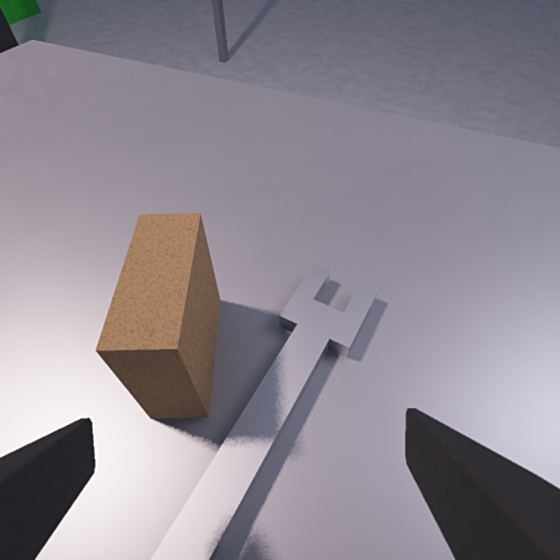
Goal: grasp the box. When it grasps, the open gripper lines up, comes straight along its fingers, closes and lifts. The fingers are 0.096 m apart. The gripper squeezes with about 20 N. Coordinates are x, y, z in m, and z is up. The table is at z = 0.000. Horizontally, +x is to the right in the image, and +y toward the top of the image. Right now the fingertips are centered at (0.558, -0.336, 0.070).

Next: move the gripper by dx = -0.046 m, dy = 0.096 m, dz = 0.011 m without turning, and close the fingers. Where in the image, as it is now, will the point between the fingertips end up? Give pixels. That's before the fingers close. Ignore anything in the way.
(157, 208)

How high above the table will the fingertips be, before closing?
0.080 m

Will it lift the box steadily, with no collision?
No
